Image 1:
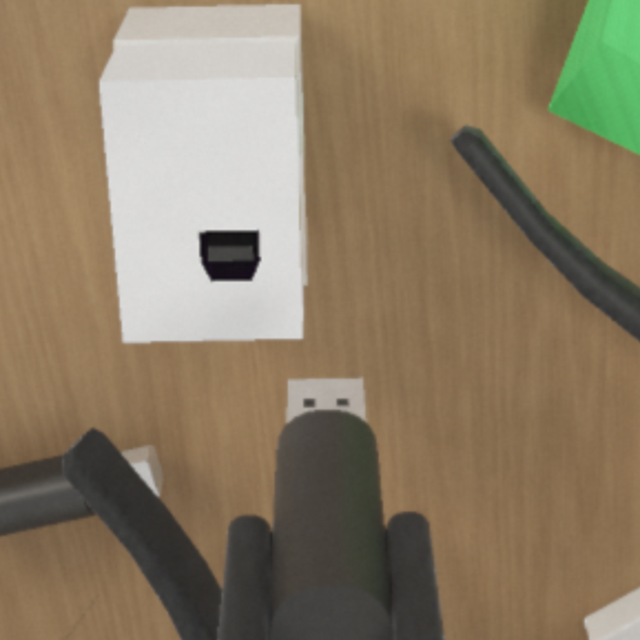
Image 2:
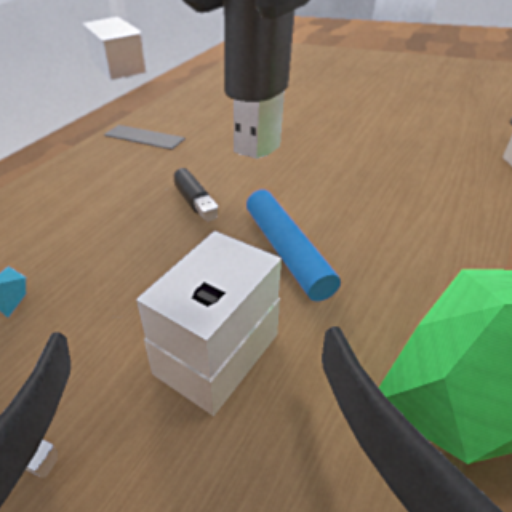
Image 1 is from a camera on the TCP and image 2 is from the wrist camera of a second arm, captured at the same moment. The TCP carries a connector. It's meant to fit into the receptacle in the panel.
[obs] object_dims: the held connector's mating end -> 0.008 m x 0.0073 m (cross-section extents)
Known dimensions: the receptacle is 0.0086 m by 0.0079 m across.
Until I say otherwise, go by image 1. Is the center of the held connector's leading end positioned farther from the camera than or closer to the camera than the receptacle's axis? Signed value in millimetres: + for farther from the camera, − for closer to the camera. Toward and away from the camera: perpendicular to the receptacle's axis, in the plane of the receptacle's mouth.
-4.5
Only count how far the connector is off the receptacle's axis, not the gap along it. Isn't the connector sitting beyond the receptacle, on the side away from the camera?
No
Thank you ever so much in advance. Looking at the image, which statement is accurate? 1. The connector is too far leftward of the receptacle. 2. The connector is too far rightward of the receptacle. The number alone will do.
2
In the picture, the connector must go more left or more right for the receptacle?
More left
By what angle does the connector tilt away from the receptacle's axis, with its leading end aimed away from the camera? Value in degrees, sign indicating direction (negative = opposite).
2.2
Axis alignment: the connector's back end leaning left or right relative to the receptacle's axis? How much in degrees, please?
0.2 degrees left
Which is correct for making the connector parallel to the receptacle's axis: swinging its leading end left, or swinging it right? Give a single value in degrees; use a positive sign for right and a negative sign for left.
-0.2
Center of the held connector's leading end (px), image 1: (326, 407)
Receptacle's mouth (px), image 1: (230, 256)
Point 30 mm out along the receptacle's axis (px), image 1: (217, 356)
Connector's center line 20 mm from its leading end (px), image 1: (328, 508)
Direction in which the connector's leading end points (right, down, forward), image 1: [0.00, -0.39, 0.92]
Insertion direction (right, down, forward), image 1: [0.00, -0.42, 0.91]
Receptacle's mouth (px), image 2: (207, 294)
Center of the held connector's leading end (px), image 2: (254, 149)
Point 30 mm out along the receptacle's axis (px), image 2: (200, 211)
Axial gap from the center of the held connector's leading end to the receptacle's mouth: 48.5 mm
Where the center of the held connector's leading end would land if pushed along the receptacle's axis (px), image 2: (251, 306)
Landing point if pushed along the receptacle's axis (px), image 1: (322, 232)
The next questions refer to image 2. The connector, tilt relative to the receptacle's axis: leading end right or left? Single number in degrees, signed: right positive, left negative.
-1.3
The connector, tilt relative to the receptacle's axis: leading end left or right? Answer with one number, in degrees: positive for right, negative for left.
-1.3
